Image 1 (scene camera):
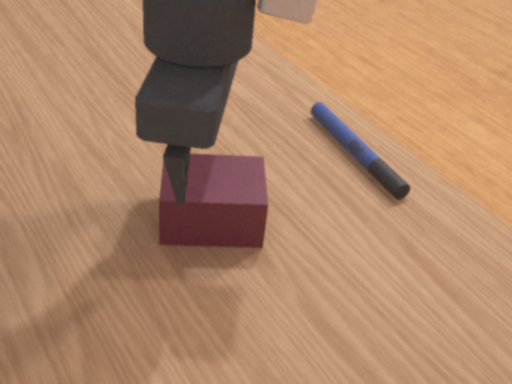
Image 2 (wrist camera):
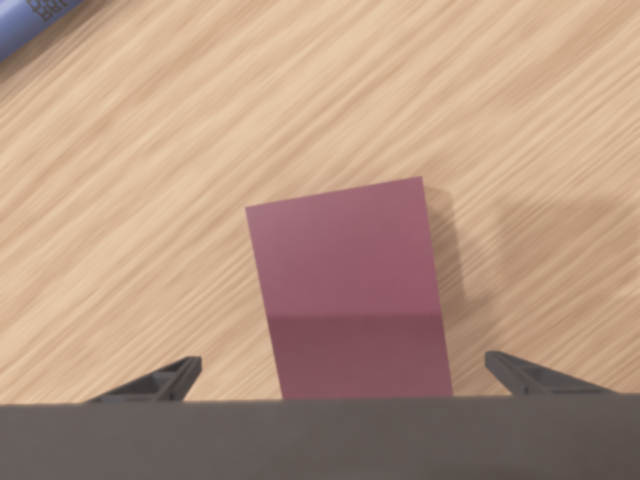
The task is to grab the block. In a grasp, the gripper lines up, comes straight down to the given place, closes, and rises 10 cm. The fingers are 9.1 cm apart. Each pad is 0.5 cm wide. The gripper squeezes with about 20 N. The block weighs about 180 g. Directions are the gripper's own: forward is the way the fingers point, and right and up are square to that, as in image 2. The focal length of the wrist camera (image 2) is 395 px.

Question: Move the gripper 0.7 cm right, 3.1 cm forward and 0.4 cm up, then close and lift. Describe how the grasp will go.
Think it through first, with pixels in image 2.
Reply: Open fingertips: [241, 319] and [468, 315]
Their height above the table: 2.0 cm
Way in: clear.
The fingers overlap it by 2.2 cm from their tips.
Width at the pads: 6.0 cm
Once gripped, the pads press on it about 10° from head-on.
Weight: about 180 g
Center of mass: [347, 289], 1.2 cm horizontally from the middle of where it's gripped
The pads can hold that.
Answer: It's held firmly, and lifts cleanly.

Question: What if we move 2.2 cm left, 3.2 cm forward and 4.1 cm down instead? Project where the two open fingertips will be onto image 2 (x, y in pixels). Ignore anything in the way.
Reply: [175, 425] and [394, 421]

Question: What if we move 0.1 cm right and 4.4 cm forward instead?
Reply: [233, 319] and [442, 316]
